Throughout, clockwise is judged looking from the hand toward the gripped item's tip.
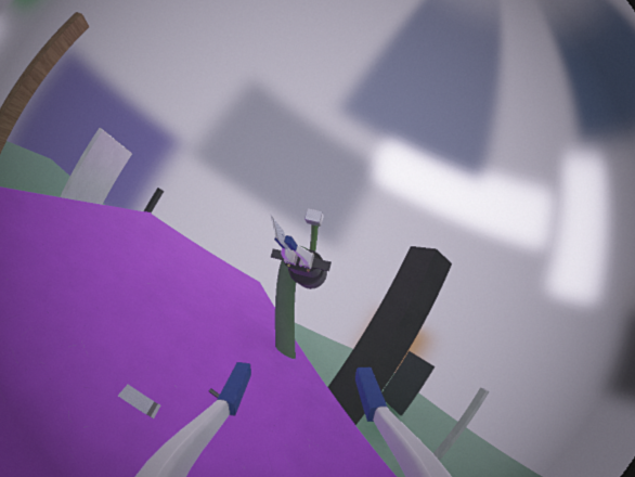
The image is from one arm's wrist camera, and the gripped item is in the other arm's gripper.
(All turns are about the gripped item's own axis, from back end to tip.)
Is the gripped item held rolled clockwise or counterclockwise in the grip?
Clockwise
